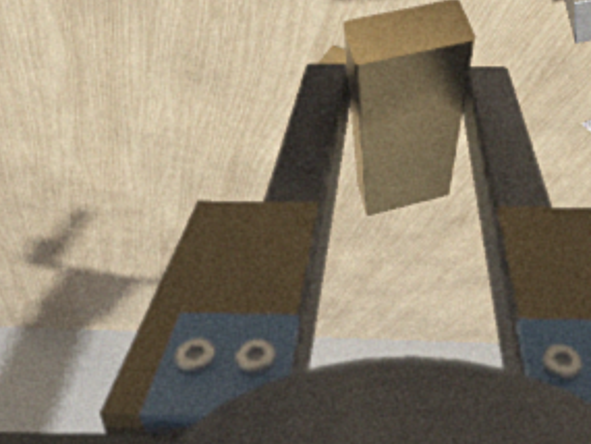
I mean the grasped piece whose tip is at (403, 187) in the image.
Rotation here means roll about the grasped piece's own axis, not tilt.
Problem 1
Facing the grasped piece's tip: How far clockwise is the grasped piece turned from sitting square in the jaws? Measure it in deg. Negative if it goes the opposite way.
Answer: +17
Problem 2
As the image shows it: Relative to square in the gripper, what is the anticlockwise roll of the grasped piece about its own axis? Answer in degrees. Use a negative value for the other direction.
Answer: +17
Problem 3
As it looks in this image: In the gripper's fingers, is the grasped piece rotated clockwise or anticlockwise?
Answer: anticlockwise
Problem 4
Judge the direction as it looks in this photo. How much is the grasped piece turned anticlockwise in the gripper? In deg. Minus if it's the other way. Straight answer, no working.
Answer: +17
